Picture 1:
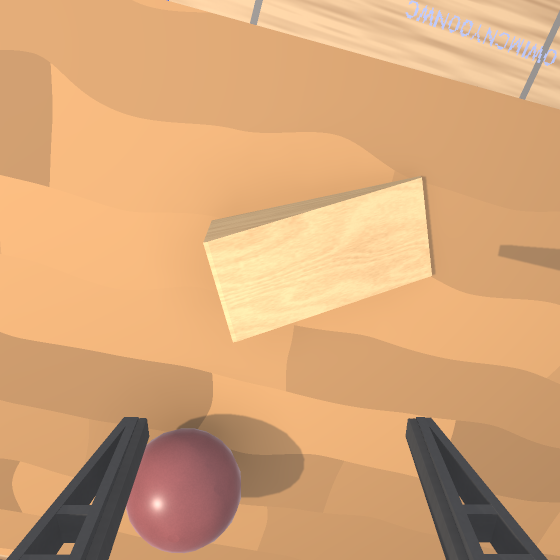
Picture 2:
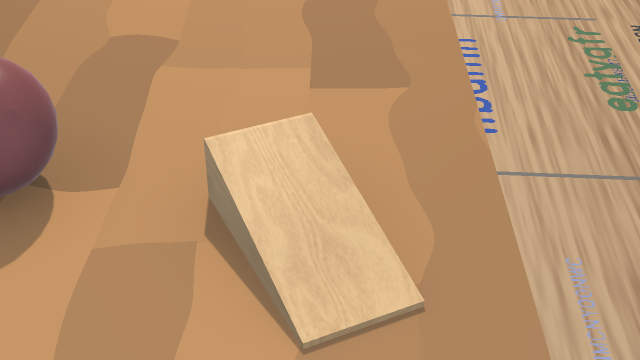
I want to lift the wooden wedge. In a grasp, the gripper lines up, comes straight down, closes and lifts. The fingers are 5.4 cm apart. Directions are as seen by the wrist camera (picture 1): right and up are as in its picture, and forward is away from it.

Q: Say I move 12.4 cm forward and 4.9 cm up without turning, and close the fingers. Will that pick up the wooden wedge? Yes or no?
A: No

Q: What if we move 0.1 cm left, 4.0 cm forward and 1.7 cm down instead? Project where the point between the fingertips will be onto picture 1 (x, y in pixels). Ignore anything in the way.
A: (274, 447)
